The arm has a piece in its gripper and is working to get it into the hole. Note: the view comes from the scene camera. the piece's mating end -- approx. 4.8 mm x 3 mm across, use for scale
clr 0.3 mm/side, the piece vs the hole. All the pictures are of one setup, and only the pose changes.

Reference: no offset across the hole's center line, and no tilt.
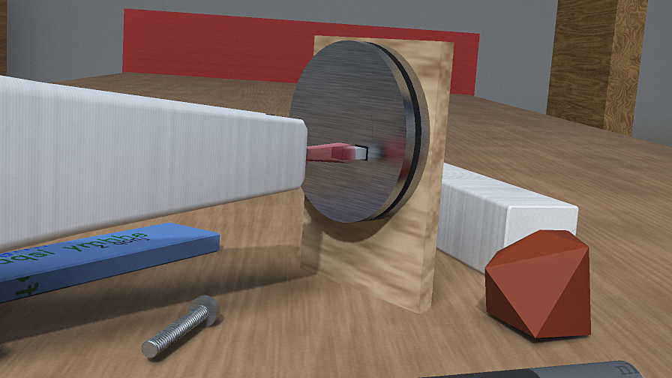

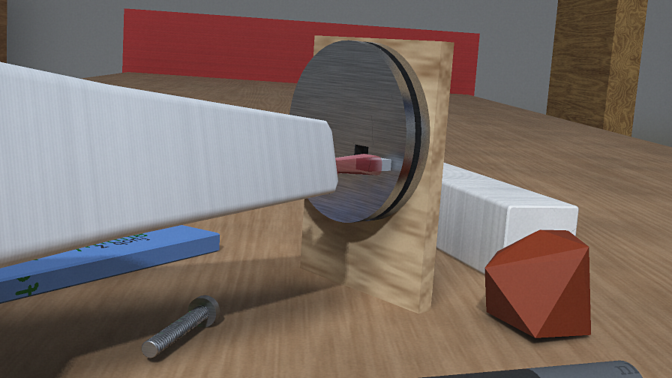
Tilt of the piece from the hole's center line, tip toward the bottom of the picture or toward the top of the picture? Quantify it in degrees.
0°

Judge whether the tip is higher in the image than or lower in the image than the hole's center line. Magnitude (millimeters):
3 mm lower

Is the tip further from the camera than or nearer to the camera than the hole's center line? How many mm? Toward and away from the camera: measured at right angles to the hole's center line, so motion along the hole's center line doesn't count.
10 mm nearer

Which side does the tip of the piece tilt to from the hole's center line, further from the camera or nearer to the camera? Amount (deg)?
4° further

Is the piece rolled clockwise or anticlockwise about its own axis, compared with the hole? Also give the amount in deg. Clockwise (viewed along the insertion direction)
1° anticlockwise
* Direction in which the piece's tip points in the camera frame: [0.73, -0.05, 0.68]

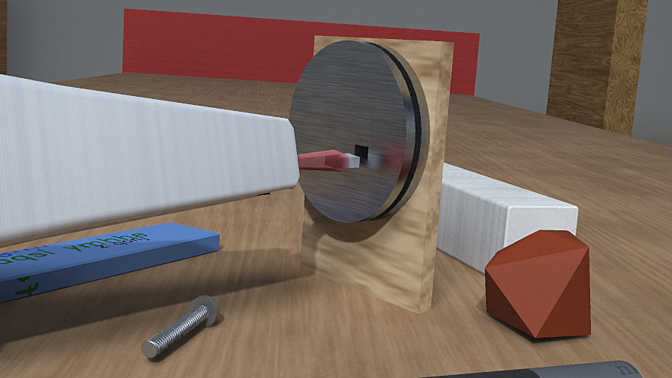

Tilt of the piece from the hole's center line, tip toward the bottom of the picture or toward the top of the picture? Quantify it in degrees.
0°

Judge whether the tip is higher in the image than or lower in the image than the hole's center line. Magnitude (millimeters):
2 mm lower

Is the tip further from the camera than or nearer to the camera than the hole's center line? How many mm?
1 mm further

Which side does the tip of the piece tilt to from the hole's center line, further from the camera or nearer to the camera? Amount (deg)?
0°

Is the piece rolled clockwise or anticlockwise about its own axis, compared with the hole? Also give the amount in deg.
5° clockwise
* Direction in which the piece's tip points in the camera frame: [0.77, -0.05, 0.64]

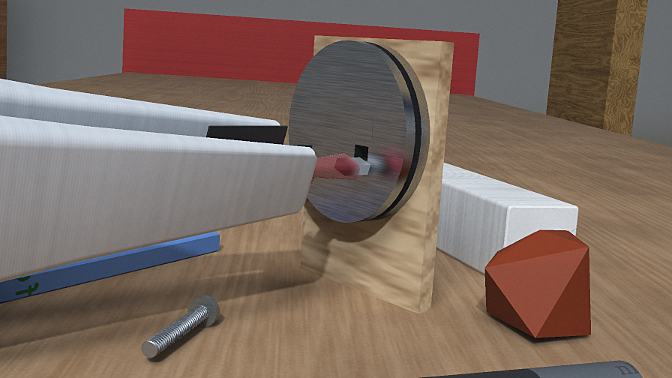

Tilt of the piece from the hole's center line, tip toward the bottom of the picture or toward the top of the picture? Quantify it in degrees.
0°

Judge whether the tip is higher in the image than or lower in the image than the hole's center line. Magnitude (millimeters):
4 mm lower

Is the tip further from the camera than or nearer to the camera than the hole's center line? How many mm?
1 mm nearer

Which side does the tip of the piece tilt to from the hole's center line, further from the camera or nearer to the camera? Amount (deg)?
1° further

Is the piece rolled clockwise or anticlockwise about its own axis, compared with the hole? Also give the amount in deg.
18° clockwise
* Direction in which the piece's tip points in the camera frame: [0.75, -0.05, 0.66]

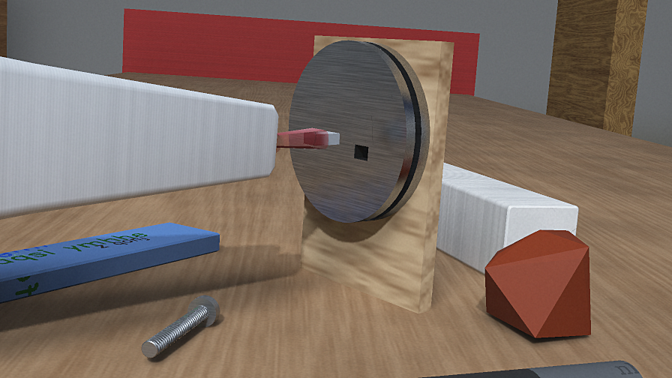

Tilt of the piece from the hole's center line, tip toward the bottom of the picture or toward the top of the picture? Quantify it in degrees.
2° up

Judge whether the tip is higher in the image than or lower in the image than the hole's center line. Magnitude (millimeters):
4 mm higher

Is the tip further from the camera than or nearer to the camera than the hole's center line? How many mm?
0 mm

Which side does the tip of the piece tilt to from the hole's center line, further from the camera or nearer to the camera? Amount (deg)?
1° further

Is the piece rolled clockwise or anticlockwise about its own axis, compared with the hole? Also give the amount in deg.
0°
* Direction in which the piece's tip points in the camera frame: [0.76, -0.08, 0.65]

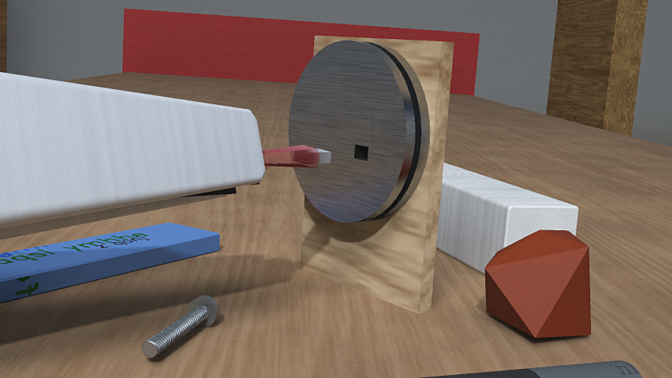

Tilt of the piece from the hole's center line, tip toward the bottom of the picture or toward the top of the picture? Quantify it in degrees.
0°

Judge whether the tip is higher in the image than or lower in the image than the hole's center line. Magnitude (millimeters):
1 mm lower

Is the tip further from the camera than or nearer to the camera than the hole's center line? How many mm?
4 mm nearer

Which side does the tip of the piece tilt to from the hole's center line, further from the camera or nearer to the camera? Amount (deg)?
1° further

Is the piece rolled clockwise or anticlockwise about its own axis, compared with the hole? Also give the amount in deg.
3° clockwise
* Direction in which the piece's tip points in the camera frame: [0.76, -0.06, 0.65]
